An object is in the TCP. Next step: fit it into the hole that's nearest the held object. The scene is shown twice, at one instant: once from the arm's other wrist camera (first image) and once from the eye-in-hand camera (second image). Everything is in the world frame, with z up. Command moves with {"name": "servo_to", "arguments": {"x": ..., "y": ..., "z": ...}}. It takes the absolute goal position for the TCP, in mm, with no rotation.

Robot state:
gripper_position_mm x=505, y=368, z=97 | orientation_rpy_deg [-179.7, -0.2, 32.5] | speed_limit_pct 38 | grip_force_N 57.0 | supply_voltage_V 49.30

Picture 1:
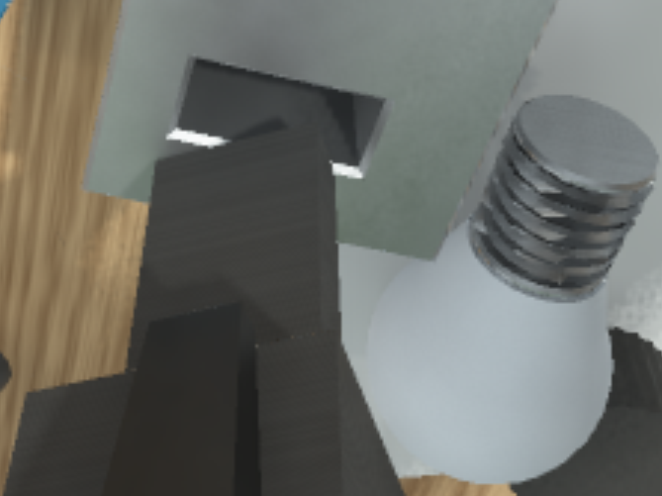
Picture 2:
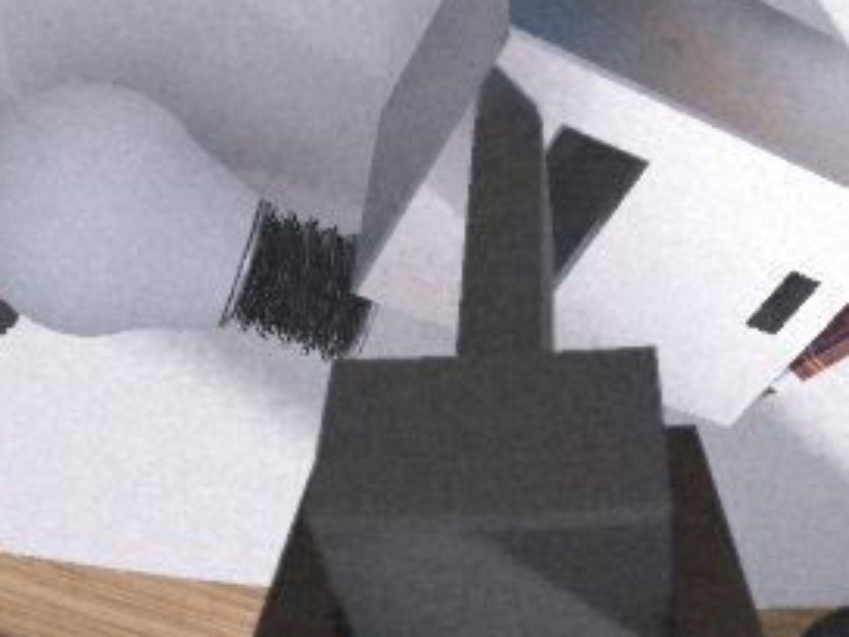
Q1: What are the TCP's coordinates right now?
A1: x=505, y=368, z=97
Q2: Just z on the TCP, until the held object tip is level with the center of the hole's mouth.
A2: {"name": "servo_to", "arguments": {"x": 505, "y": 368, "z": 97}}
